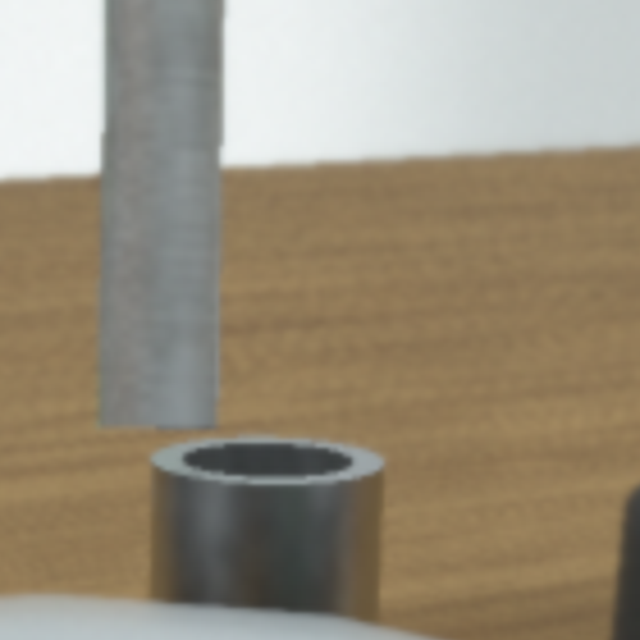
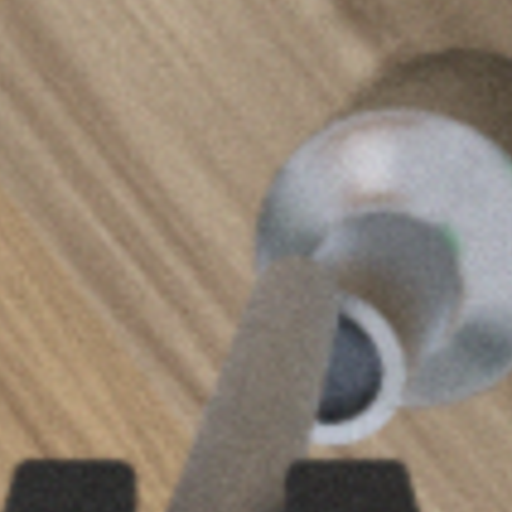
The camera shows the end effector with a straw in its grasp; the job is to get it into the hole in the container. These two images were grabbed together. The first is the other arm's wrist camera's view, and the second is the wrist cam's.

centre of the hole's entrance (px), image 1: [267, 459]
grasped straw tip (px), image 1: [157, 427]
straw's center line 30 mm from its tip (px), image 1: [163, 65]
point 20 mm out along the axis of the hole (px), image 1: [273, 221]
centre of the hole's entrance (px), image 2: [322, 367]
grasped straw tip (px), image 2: [296, 299]
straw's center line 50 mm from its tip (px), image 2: [237, 493]
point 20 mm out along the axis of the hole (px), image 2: [269, 436]
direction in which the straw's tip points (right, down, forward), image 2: [0.14, -0.45, 0.88]
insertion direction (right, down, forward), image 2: [0.34, -0.45, 0.83]
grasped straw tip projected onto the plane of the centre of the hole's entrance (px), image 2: [303, 291]
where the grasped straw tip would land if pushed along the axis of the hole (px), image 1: [156, 461]

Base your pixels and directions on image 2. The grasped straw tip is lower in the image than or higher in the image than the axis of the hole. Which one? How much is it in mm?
higher, 9 mm

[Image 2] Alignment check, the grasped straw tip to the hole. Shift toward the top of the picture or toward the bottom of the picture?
down

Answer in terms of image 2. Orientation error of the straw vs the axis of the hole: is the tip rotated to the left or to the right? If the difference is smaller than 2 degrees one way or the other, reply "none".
left

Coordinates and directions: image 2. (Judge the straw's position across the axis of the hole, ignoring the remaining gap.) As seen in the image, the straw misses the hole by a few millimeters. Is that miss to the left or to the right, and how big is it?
To the left, 3 mm
